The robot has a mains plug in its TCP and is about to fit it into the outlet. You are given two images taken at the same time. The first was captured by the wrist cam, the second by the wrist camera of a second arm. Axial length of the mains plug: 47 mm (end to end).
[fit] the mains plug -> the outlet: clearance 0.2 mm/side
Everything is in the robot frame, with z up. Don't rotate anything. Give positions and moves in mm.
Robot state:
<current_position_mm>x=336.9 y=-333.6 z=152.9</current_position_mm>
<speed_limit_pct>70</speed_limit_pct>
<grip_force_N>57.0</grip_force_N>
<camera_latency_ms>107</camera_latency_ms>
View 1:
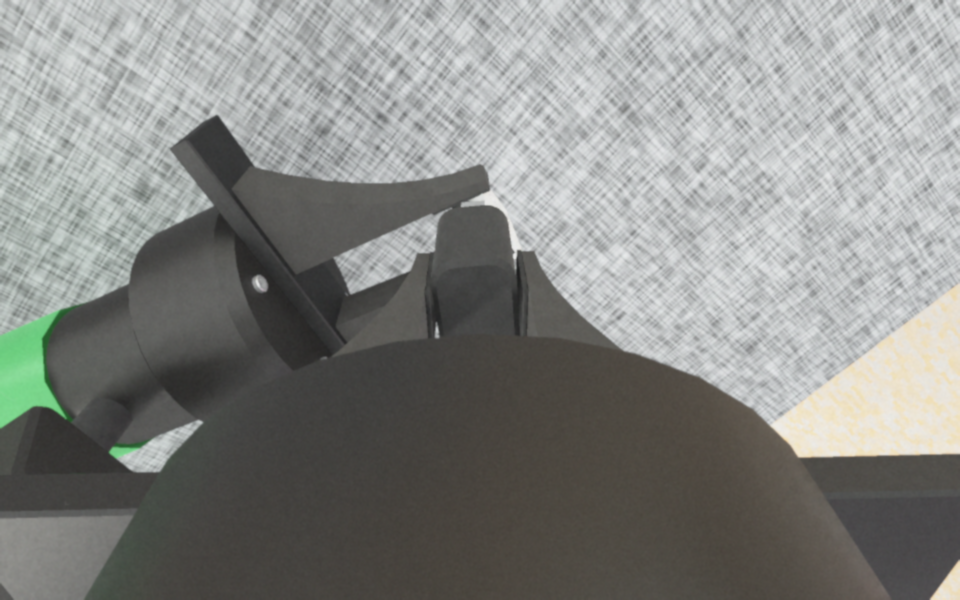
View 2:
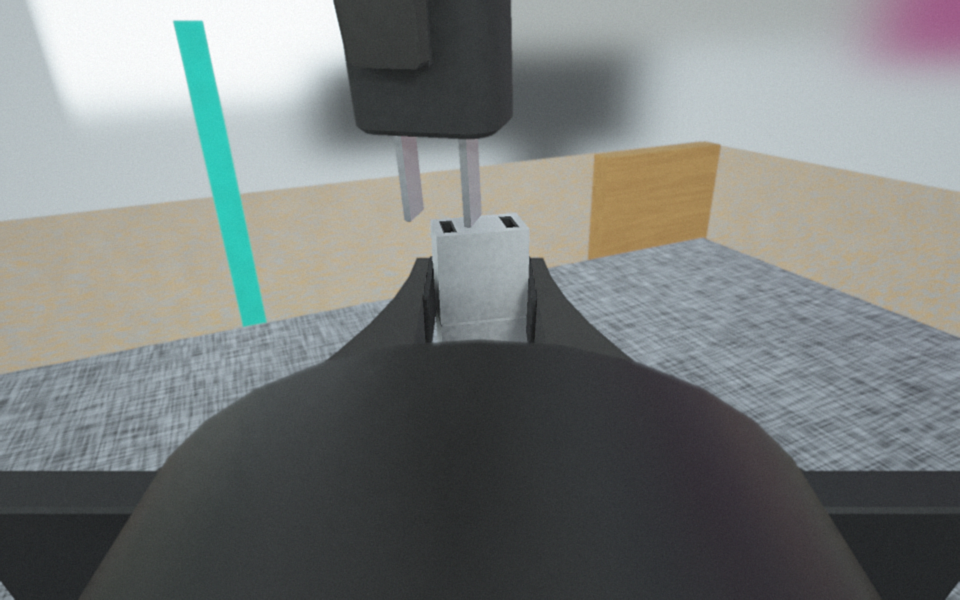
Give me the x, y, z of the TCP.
x=336.9 y=-333.6 z=152.9
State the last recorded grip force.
57.0 N
